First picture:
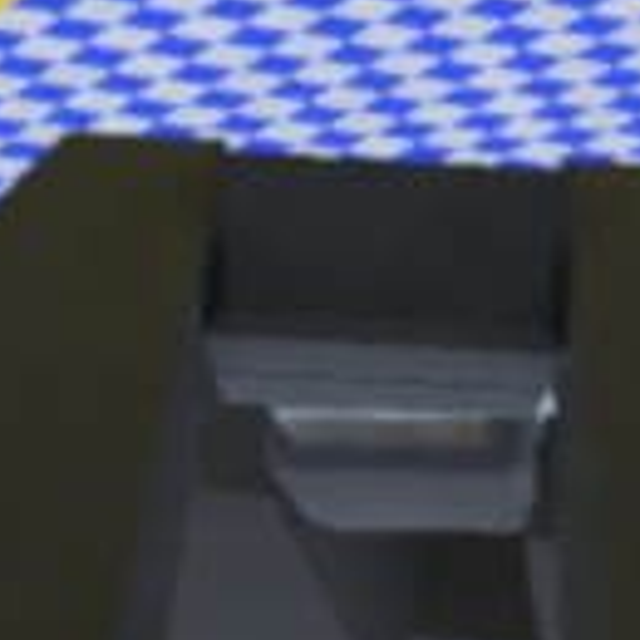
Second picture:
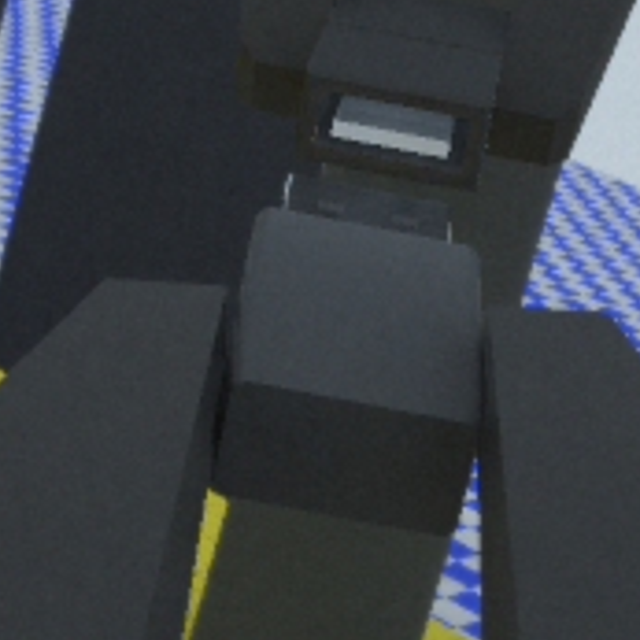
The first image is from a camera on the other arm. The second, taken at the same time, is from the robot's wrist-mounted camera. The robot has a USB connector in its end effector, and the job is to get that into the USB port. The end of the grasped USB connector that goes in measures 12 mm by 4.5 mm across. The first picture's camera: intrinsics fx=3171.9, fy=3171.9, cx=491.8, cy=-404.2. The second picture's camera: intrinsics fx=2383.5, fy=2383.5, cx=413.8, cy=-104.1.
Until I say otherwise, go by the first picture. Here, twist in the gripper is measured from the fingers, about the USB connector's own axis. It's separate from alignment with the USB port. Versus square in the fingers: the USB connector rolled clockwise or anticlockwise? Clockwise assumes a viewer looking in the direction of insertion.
clockwise
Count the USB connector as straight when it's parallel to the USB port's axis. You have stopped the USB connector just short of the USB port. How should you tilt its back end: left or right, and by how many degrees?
Left, 5°
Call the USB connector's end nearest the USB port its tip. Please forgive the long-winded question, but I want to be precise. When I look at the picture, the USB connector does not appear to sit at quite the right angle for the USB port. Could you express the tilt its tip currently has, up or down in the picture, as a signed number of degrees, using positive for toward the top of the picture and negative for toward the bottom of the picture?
+3°
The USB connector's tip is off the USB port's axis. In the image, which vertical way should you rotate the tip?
Down
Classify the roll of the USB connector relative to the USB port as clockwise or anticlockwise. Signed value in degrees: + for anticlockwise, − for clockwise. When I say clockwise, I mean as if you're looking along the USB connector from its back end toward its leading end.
-2
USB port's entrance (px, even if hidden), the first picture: (384, 332)
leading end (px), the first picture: (381, 375)
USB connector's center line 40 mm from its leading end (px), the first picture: (426, 474)
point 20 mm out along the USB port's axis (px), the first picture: (381, 377)
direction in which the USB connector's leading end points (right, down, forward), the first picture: [-0.04, -0.39, -0.92]
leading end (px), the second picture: (363, 216)
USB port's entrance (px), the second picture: (391, 132)
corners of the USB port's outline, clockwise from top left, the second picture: (321, 90), (470, 119), (460, 173), (312, 144)
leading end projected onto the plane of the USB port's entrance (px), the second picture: (391, 132)
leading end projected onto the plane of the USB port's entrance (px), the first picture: (384, 331)
